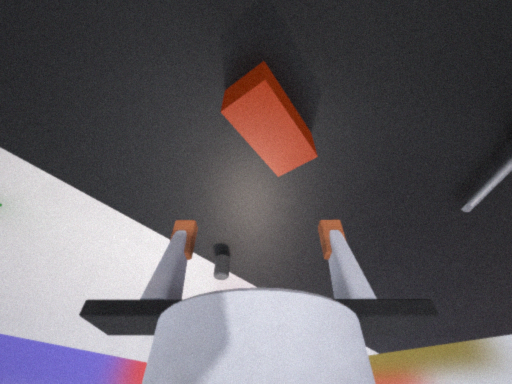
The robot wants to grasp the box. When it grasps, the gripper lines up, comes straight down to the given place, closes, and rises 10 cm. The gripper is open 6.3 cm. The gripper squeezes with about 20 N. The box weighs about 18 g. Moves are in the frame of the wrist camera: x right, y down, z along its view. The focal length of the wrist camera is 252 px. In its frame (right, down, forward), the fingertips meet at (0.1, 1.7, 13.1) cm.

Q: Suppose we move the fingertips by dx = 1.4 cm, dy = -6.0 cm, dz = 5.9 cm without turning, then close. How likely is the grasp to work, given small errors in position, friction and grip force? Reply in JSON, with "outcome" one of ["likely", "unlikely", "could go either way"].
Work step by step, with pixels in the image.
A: Open fingertips: (234, 134) and (318, 134)
Their height above the table: 1.4 cm
Way in: clear.
The fingers overlap it by 1.7 cm from their tips.
Width at the pads: 4.3 cm
Once gripped, the pads press on it about 20° from head-on.
Weight: about 18 g
Center of mass: (271, 123), 1.2 cm horizontally from the middle of where it's gripped
The pads can hold that.
Answer: {"outcome": "likely"}
